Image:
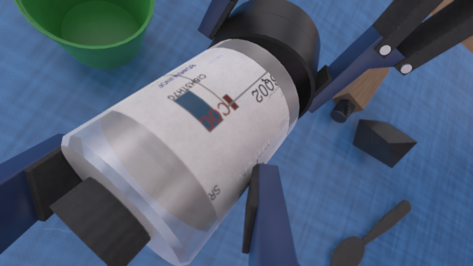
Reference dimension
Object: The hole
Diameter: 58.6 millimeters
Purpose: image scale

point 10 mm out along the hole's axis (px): [249, 101]
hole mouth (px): [253, 88]
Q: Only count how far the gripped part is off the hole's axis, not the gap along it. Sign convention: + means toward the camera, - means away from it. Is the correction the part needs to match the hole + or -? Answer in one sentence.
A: The correction is -.
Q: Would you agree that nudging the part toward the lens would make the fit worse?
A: Yes
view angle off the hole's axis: 42°
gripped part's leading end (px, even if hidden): [248, 93]
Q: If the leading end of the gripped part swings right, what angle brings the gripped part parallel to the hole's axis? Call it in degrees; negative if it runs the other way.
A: -19
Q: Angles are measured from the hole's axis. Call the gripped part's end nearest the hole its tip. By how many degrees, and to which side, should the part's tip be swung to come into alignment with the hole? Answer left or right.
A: 19 degrees, left
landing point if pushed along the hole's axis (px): [252, 82]
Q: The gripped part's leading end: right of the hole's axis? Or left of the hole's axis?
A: left
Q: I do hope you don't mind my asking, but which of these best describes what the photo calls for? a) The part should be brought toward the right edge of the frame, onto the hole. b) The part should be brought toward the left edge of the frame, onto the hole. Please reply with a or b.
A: a
